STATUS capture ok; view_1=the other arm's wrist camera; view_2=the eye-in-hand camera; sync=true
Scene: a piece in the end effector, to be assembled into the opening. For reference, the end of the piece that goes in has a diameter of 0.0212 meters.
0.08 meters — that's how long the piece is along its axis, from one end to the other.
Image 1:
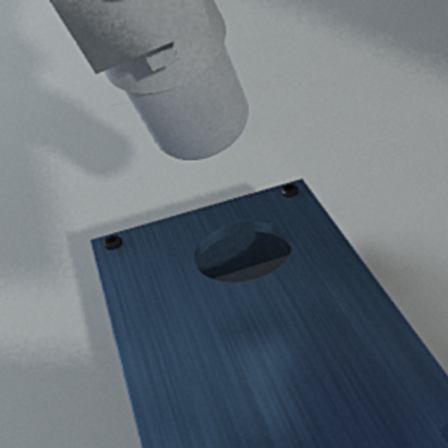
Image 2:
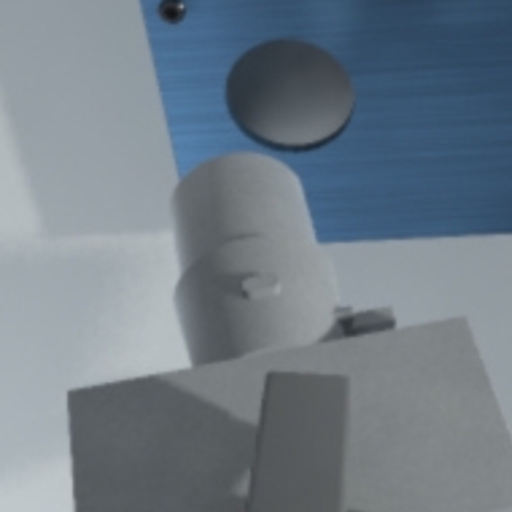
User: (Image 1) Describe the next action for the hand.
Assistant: Tilt the piece's back end 10° to the right and 16° away from the viewer, pivoting on its tip. Move the piece 0.0024 m to the right and 0.0061 m toward the viewer. Then slide it straight in.
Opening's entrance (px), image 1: [242, 250]
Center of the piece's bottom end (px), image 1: [202, 123]
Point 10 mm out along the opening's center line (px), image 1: [234, 215]
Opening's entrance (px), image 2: [289, 98]
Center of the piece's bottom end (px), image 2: [235, 198]
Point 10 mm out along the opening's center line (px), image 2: [285, 126]
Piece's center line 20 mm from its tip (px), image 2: [256, 293]
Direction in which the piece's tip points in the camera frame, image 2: [-0.25, -0.73, 0.64]
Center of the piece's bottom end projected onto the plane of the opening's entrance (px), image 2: [255, 106]
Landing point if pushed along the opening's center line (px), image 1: [229, 238]
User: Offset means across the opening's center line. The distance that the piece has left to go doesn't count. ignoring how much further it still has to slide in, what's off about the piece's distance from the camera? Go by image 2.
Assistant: it's too far
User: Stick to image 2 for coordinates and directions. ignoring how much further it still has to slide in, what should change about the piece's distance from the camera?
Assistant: make it closer
